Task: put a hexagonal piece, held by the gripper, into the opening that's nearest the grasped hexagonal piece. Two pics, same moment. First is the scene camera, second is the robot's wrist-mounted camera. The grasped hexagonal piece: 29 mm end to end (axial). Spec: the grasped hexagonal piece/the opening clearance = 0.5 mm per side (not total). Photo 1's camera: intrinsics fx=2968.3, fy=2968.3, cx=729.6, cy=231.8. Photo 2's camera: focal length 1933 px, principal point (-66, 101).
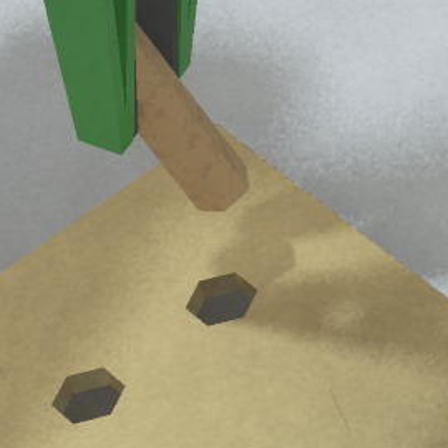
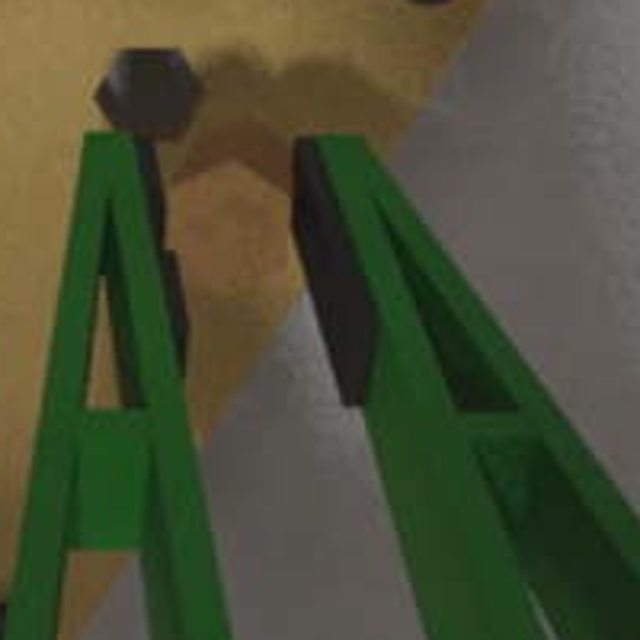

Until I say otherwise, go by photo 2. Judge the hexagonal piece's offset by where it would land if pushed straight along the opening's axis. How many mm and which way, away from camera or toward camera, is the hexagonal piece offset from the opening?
2 mm away from the camera.
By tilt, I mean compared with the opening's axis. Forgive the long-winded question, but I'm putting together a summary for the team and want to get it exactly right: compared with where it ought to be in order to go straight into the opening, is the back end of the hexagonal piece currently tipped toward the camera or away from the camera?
Toward
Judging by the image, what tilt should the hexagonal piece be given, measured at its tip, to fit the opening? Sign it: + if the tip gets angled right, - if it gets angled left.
-4°
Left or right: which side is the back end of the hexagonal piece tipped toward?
Left
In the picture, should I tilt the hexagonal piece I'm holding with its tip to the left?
Yes
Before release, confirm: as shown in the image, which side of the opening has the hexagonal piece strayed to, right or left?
Right
